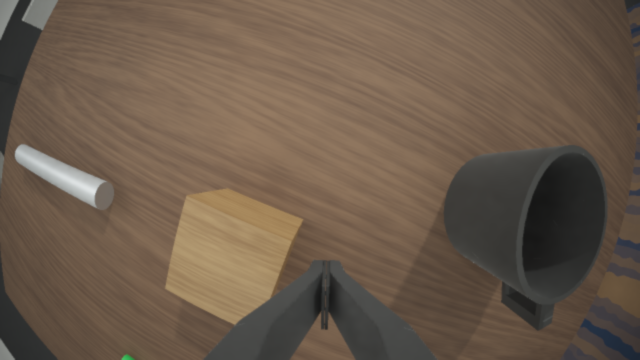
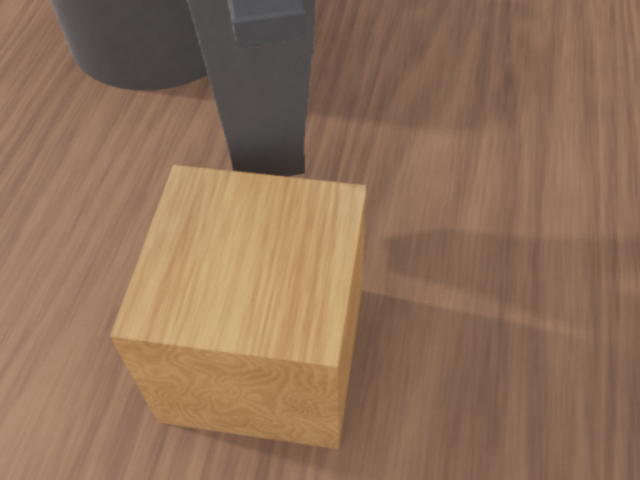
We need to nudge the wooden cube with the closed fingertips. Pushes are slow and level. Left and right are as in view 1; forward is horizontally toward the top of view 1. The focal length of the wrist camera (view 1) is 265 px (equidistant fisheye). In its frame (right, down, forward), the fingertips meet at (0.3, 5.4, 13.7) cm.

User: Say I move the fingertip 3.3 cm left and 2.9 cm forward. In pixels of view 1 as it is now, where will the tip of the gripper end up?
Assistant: (263, 226)

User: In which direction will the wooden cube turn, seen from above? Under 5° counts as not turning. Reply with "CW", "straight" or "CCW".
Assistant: CCW

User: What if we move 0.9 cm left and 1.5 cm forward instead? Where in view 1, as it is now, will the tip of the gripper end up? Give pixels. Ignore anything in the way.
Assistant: (309, 254)
